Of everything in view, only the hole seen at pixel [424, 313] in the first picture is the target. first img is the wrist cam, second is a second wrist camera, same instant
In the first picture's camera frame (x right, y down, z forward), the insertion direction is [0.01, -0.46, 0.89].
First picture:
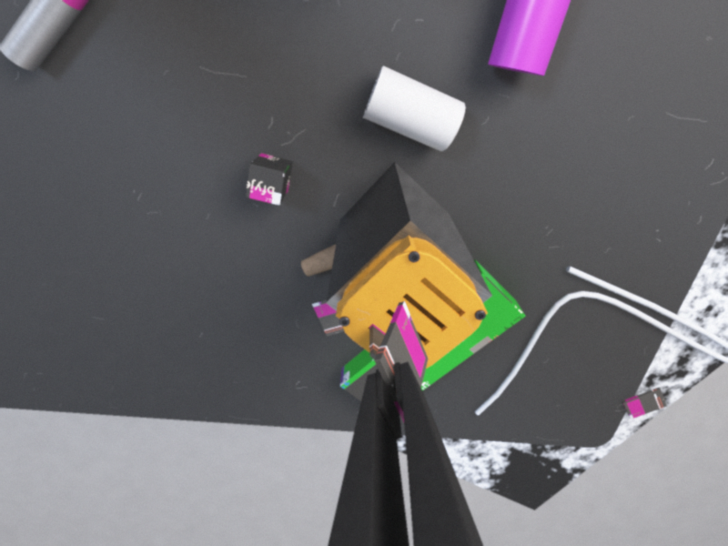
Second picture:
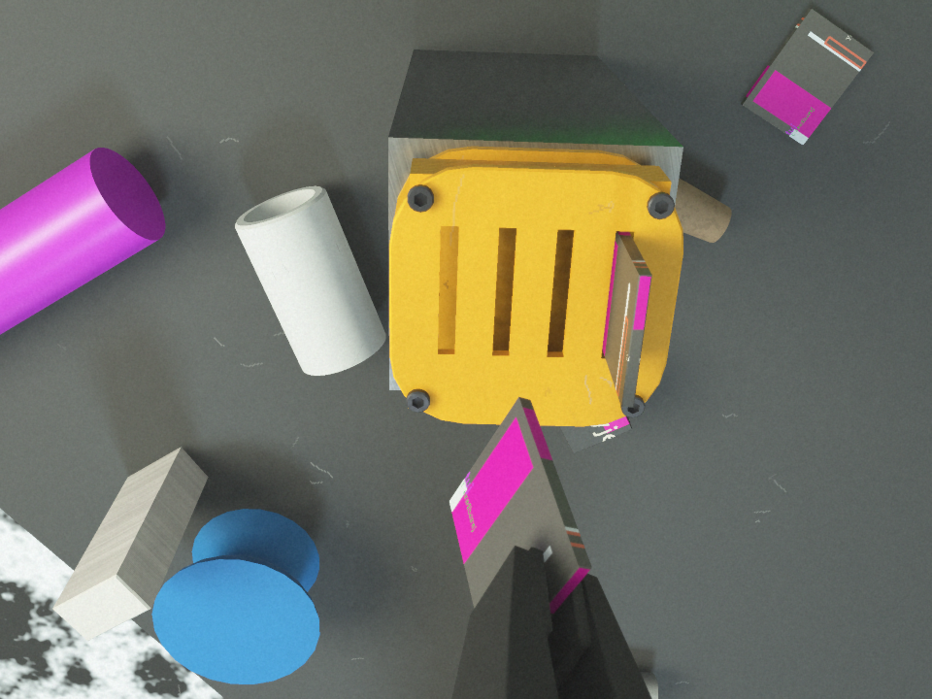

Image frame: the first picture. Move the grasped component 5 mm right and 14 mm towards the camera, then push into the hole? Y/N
No. That move goes the wrong way. Tilt the grasped component's rear end 16° right and 4° away from the camera, pivoting on its leading end. Roll it 24° counterclockwise, as seen from its rear end. Move the grasped component 5 mm right and 14 mm away from the camera. Then guide it straight in.
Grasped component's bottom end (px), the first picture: [414, 330]
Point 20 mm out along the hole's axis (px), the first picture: [431, 341]
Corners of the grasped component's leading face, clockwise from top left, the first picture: [398, 302], [404, 300], [428, 358], [422, 359]
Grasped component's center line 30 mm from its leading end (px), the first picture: [394, 389]
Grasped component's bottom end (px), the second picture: [488, 451]
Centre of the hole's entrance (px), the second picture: [504, 294]
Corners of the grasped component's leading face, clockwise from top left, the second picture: [518, 395], [530, 398], [460, 502], [449, 500]
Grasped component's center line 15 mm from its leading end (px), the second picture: [509, 524]
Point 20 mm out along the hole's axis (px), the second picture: [510, 342]
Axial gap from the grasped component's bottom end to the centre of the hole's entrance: 30 mm
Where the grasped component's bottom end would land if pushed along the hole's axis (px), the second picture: [482, 363]
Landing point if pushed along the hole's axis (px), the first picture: [406, 287]
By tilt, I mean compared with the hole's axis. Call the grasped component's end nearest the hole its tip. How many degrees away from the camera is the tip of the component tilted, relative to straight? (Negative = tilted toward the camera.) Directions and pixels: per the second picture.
-14°
